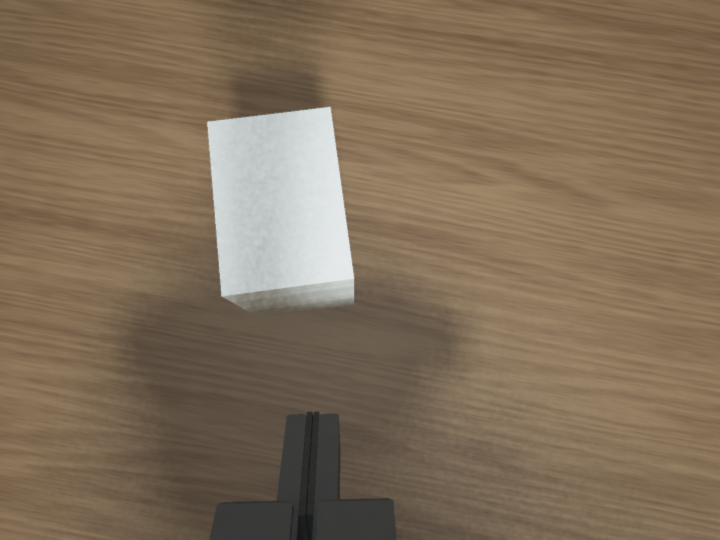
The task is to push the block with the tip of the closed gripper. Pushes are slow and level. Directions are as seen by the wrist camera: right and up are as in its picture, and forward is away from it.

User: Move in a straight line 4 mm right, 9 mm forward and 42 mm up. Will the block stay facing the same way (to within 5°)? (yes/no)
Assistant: no

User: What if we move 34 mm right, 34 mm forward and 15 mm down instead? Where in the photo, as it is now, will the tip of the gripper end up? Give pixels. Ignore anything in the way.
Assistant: [433, 441]

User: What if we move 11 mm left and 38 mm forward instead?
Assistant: [292, 390]

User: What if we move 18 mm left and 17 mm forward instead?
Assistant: [256, 409]

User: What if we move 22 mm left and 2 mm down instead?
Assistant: [223, 435]
